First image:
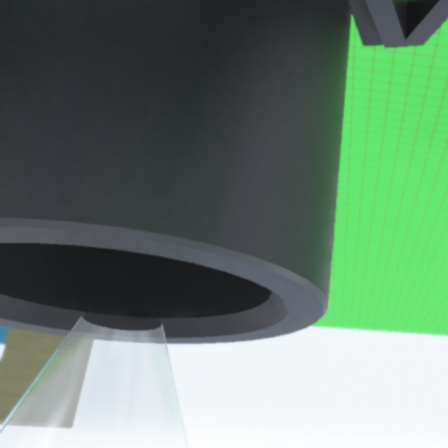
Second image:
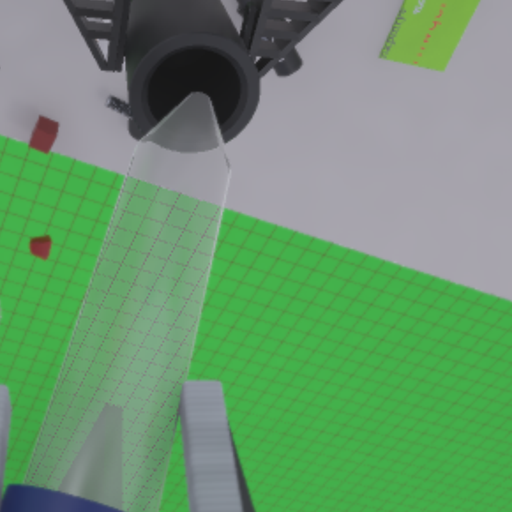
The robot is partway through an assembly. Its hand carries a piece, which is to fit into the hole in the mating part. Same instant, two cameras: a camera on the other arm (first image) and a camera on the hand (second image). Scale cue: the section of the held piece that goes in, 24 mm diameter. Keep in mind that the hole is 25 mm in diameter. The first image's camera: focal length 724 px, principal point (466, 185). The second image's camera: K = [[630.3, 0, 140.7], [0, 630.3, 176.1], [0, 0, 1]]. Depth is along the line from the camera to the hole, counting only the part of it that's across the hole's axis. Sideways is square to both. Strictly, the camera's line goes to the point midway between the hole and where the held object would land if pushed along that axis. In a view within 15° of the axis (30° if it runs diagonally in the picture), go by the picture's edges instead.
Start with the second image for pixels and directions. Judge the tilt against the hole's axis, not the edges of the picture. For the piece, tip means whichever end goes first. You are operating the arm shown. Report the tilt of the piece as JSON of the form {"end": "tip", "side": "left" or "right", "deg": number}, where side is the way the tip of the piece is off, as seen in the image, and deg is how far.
{"end": "tip", "side": "right", "deg": 23.2}
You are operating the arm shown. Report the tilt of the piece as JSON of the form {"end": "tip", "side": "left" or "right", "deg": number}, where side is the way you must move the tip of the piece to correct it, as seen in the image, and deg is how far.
{"end": "tip", "side": "left", "deg": 23.2}
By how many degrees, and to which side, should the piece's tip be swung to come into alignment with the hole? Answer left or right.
23.2 degrees, left
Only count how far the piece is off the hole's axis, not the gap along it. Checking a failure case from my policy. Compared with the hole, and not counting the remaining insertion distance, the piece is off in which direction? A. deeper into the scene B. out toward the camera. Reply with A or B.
A
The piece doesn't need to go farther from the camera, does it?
No, it doesn't.
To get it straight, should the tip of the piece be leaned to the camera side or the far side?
Lean it 15.5° to the far side.
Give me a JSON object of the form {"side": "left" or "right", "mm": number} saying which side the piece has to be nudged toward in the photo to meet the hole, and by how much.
{"side": "left", "mm": 0.8}
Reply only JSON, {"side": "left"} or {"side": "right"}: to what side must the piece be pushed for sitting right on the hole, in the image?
{"side": "left"}
